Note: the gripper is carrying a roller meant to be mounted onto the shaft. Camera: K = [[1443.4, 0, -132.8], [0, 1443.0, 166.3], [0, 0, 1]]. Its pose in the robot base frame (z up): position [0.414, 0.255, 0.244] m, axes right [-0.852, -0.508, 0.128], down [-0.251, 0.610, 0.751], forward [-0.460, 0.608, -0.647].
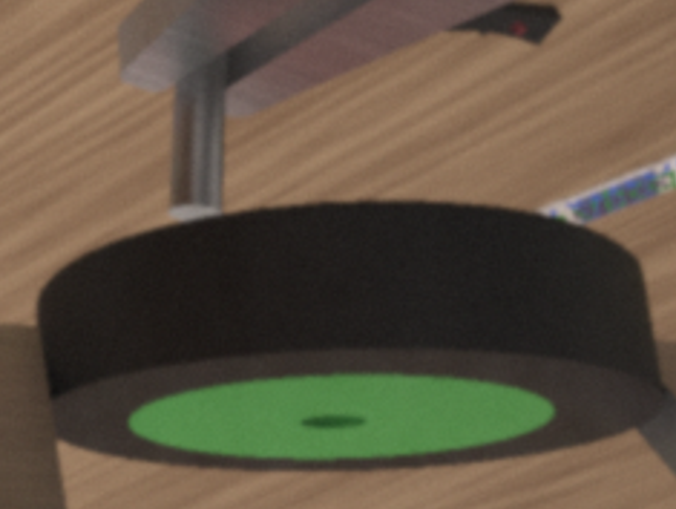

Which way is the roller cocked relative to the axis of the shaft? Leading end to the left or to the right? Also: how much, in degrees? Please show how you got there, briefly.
Leading end at [322, 294]
10 mm back along its center line: [332, 410]
If it were straight, that would be at [321, 411]
The difference has a component of 10.4 px to the right
At about 12.66 px/mm, that's 10.4 / 12.66 = 0.8 mm
Its back end leans asin(0.8 / 10) = 5° that way, so its leading end points to the left
Answer: left, 5°
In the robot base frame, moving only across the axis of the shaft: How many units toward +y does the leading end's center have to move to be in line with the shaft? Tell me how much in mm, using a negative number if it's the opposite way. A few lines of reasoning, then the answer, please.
Move to the right ≈ -11.1 mm, along [-0.71, -0.64, 0.31]
Move away from the viewer ≈ 8.2 mm, along [-0.71, 0.64, -0.31]
y: -11.1 × -0.64 + 8.2 × 0.64 = 12.4 mm
Answer: 12.4
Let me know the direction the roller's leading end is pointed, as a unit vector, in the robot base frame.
[0.04, -0.36, -0.93]
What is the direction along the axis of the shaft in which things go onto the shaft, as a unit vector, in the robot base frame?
[0.00, -0.43, -0.90]
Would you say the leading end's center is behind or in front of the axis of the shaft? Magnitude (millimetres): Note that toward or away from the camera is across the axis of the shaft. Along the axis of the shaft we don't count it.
in front, 8.2 mm
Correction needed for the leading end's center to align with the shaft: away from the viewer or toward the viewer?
away
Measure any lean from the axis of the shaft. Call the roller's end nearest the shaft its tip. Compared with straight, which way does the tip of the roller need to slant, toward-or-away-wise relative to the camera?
Toward the camera
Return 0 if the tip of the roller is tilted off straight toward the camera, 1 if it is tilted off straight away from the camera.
1
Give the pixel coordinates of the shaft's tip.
[195, 213]
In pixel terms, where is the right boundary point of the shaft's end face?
[222, 214]
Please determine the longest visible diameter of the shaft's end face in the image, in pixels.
54 px
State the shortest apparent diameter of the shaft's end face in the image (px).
16 px
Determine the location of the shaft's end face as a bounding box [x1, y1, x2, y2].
[168, 205, 222, 221]
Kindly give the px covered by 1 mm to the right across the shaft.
10.8
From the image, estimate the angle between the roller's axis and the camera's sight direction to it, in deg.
74°
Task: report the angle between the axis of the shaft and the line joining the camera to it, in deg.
72°
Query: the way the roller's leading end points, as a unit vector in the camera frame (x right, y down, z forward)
[0.03, -0.93, 0.36]
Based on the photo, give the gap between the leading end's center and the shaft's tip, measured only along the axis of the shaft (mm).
9.6 mm
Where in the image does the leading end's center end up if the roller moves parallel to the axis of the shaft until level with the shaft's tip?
[323, 188]
